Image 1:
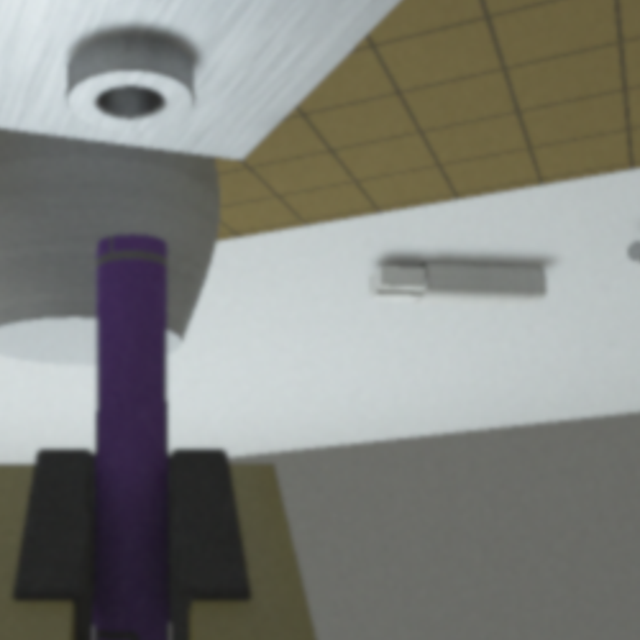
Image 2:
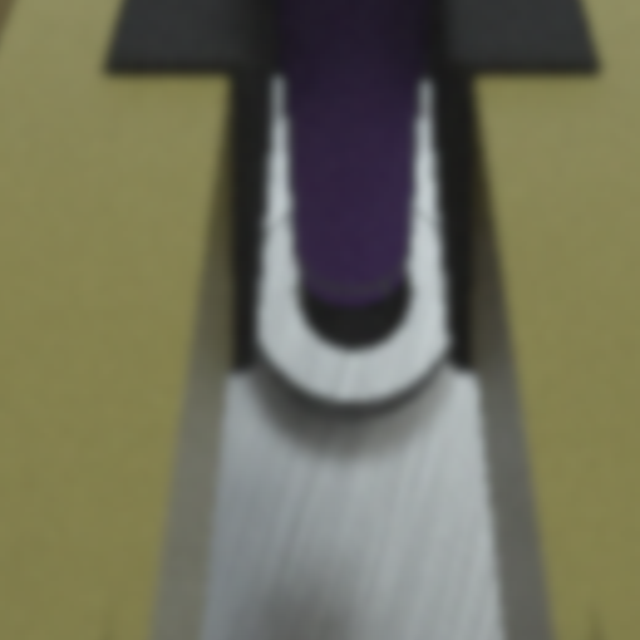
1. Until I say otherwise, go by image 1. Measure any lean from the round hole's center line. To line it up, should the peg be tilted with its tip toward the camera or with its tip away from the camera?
Tilt it 2° with its tip away from the camera.
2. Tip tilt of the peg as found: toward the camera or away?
As found, the tip is tilted 2° toward the camera.
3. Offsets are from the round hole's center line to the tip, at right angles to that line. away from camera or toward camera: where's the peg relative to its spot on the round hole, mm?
toward camera, 4.1 mm
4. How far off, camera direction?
4.1 mm too close to the camera.
